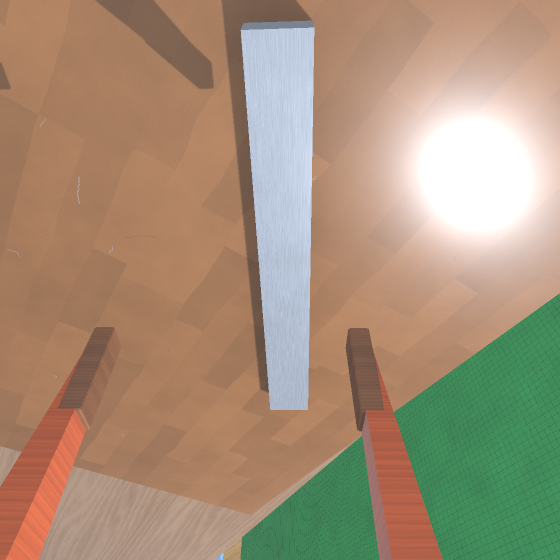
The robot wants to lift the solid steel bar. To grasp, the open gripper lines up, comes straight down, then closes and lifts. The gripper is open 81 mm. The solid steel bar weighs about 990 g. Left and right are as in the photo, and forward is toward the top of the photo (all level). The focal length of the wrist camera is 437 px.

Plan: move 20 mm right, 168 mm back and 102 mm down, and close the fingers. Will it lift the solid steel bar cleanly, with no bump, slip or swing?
No.

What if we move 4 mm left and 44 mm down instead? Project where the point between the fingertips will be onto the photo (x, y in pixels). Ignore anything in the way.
(233, 262)

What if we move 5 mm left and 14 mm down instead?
(221, 309)
